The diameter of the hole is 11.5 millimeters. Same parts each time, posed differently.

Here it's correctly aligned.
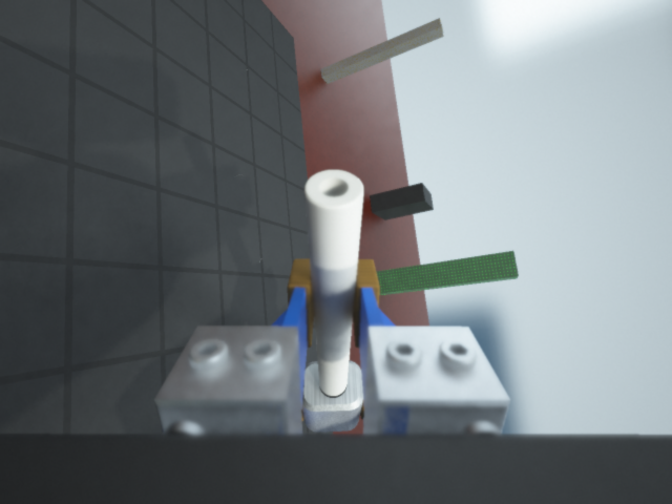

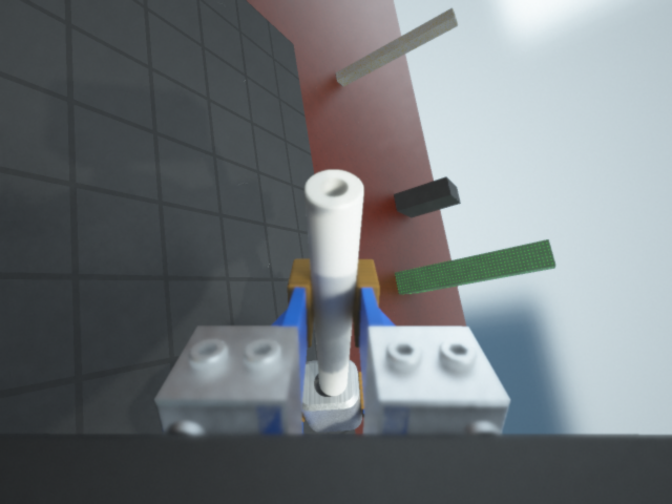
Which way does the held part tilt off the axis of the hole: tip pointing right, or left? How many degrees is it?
left, 6 degrees
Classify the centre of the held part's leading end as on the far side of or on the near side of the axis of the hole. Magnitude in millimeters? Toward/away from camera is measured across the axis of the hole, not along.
near side, 1 mm
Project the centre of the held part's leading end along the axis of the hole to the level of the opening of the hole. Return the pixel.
(333, 382)

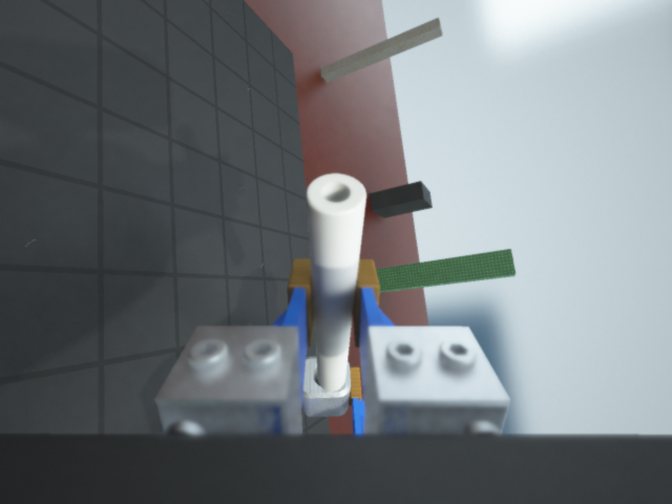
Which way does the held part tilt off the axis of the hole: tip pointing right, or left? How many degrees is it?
left, 1 degree
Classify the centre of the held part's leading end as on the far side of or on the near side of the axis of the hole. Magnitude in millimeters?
near side, 11 mm
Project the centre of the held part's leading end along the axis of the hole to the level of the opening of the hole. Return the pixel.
(331, 398)

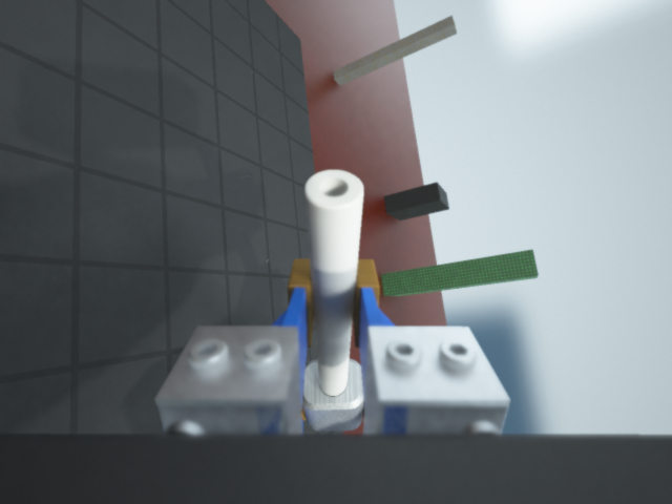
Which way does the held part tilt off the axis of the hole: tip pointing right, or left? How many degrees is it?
left, 2 degrees
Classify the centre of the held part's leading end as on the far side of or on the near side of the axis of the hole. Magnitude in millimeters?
0 mm
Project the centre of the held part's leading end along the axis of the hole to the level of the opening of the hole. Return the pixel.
(333, 382)

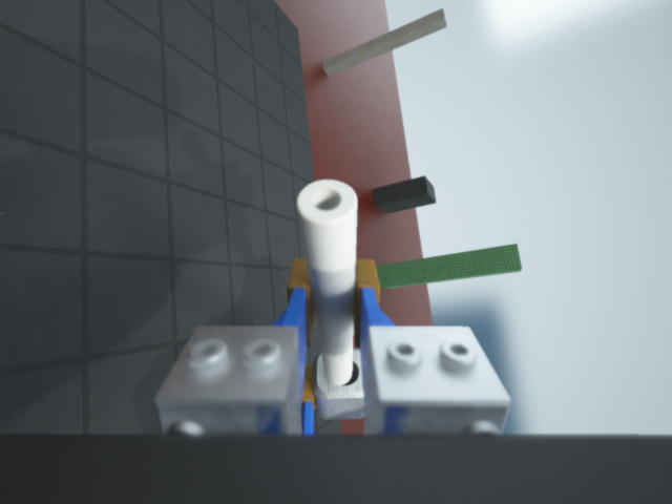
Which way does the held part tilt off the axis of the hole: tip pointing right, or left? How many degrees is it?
right, 1 degree
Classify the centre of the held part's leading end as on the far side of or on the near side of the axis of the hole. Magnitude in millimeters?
0 mm
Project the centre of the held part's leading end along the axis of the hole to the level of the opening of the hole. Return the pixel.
(338, 372)

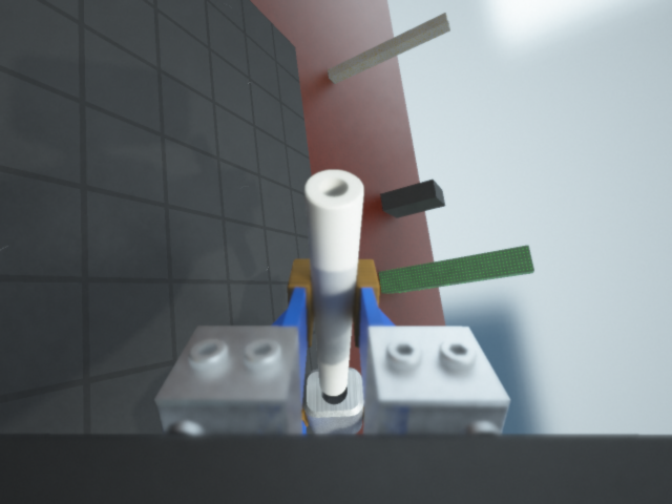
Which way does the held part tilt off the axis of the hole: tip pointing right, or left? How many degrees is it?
left, 3 degrees
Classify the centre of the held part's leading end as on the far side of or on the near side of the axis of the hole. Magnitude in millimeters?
0 mm
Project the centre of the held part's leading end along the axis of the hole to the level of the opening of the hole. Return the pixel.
(334, 390)

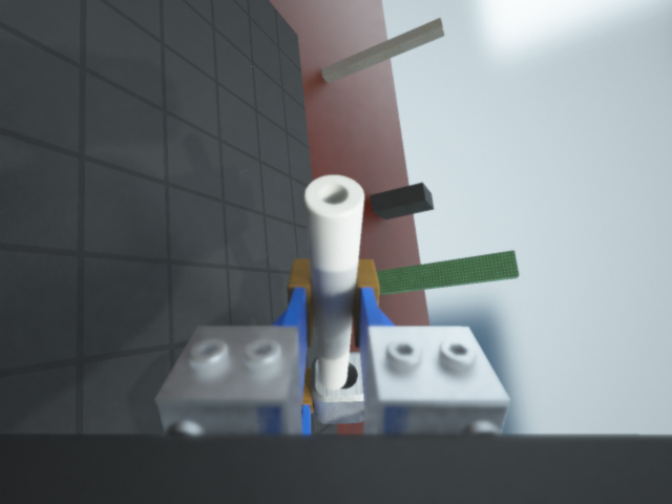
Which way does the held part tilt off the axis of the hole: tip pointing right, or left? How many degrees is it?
0 degrees
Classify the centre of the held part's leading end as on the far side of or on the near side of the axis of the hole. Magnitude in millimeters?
near side, 1 mm
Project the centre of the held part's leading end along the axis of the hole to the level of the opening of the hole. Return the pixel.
(333, 376)
